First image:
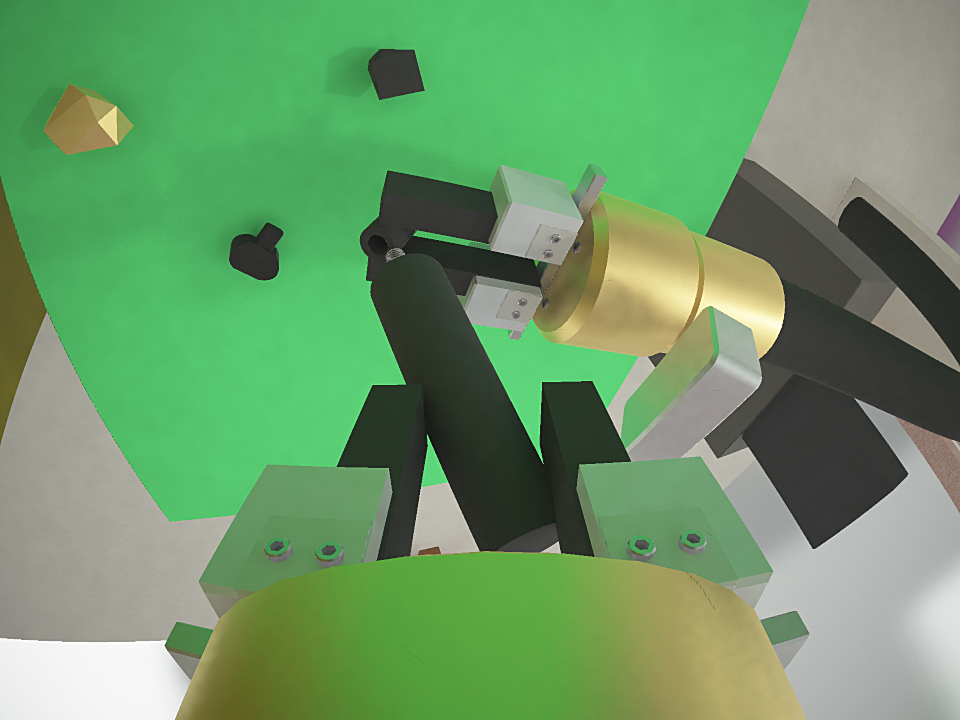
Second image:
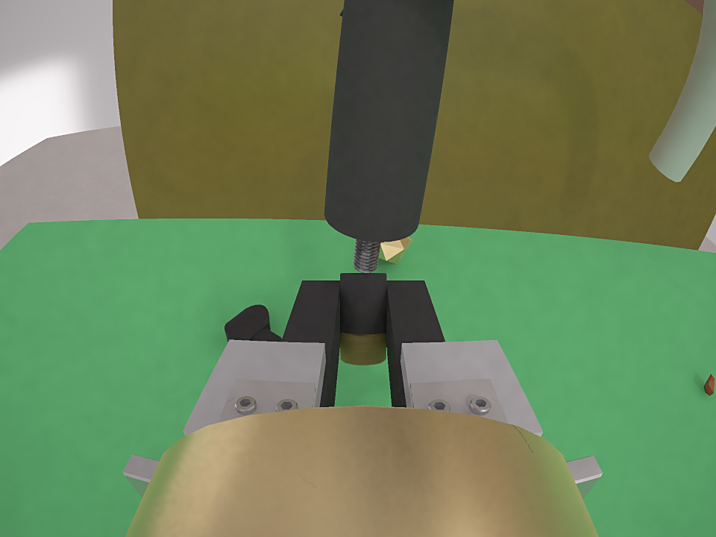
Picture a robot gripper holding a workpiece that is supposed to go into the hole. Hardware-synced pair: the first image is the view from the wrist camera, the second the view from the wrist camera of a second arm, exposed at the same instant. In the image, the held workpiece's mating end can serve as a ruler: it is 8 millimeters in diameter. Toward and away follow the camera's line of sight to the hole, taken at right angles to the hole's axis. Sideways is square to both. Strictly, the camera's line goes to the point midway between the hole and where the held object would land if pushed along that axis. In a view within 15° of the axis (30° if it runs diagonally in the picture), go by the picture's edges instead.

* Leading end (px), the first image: (394,256)
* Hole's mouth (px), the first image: (377,245)
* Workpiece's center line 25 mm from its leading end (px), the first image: (412,295)
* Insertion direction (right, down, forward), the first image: [0.29, -0.65, 0.70]
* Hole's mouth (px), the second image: (363,273)
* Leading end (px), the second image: (365,265)
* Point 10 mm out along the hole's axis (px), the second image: (363,244)
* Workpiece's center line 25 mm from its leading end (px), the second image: (374,196)
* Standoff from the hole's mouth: 2.4 mm
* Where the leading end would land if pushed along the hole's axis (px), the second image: (365,273)
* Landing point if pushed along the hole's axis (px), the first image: (397,253)
